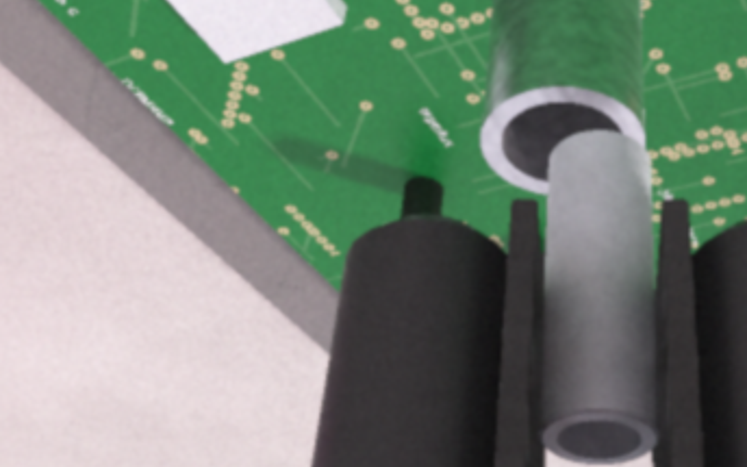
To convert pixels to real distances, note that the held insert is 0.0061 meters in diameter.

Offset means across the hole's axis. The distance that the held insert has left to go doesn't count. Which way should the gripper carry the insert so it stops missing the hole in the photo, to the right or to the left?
It should carry it to the left.

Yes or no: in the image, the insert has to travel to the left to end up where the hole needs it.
Yes

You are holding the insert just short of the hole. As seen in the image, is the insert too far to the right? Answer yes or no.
Yes

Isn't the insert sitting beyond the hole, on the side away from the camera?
No

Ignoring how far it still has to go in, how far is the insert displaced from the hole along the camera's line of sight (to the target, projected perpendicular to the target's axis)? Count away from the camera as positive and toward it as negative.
-2.6 mm
